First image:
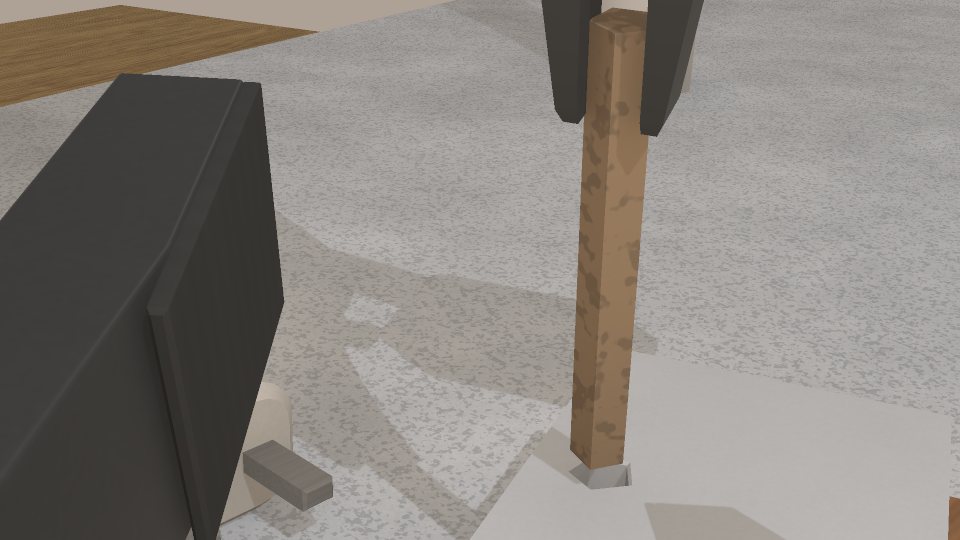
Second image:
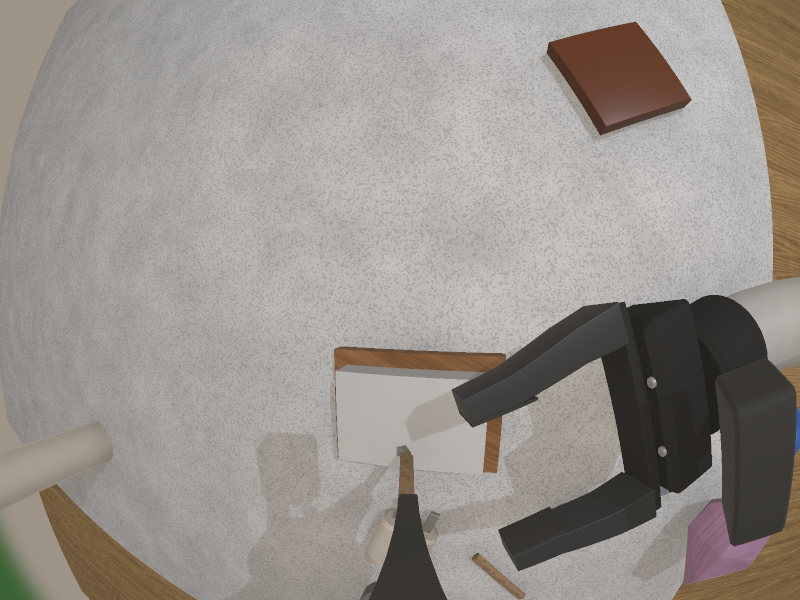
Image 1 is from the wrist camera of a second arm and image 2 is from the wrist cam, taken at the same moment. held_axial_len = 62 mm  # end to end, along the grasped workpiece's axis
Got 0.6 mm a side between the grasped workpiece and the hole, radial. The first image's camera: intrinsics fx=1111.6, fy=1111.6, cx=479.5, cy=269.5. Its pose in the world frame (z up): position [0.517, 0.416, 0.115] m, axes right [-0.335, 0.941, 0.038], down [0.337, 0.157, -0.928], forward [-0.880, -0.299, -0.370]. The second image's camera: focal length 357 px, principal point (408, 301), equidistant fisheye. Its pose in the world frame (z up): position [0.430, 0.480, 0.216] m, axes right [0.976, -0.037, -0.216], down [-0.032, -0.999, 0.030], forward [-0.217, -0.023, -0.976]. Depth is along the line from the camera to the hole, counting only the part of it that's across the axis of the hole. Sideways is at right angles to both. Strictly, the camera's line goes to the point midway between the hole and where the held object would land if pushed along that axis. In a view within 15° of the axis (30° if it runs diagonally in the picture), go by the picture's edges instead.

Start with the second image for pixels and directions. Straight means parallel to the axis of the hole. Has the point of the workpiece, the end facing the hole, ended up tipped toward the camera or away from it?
Away from it
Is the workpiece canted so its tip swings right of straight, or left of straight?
Left
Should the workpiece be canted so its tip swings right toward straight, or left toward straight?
Right
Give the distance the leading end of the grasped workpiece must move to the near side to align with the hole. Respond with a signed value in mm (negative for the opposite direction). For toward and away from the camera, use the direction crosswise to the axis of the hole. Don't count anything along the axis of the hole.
-1
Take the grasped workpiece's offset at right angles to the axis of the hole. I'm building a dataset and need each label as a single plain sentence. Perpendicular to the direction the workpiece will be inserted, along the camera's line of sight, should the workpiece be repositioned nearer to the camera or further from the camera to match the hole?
It should be repositioned further from the camera.
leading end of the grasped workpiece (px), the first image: (598, 450)
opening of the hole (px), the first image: (601, 471)
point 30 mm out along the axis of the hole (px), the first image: (619, 274)
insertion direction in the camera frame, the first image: [-0.04, 0.93, 0.37]
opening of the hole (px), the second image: (402, 452)
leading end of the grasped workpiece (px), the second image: (406, 456)
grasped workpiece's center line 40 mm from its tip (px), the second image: (405, 491)
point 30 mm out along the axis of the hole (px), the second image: (389, 476)
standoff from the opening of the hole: 5 mm
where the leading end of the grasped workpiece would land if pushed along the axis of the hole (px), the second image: (408, 452)
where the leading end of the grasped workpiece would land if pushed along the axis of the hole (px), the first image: (596, 482)
